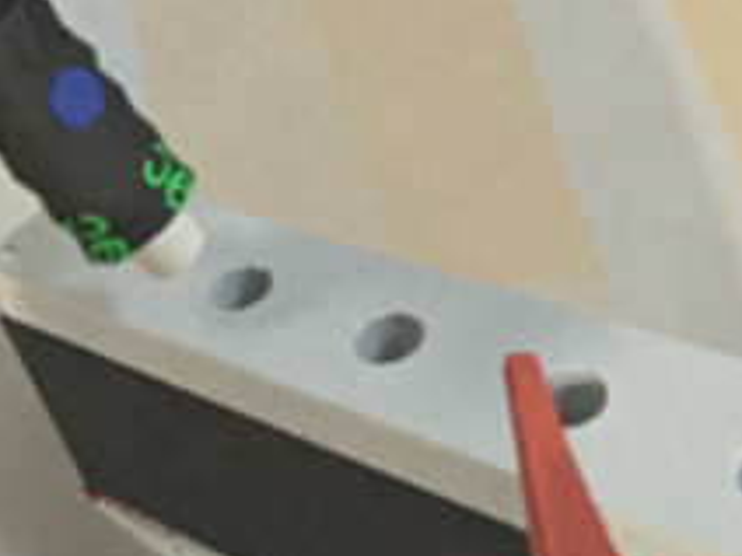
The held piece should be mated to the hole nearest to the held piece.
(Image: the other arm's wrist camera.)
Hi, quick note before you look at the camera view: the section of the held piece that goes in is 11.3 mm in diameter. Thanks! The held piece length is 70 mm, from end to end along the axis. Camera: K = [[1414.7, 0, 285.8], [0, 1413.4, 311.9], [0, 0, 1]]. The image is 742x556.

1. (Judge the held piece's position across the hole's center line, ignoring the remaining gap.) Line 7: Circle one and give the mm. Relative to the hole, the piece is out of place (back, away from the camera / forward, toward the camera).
Forward, toward the camera, 5.6 mm

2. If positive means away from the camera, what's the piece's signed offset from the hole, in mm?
-5.6 mm

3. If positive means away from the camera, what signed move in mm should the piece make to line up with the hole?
+5.6 mm

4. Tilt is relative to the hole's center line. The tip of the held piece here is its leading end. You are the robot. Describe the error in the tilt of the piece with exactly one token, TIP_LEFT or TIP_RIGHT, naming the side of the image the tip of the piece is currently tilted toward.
TIP_RIGHT

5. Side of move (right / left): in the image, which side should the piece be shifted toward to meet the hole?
Right

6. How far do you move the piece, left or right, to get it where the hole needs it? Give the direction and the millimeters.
7.9 mm right

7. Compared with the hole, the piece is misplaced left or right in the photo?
Left
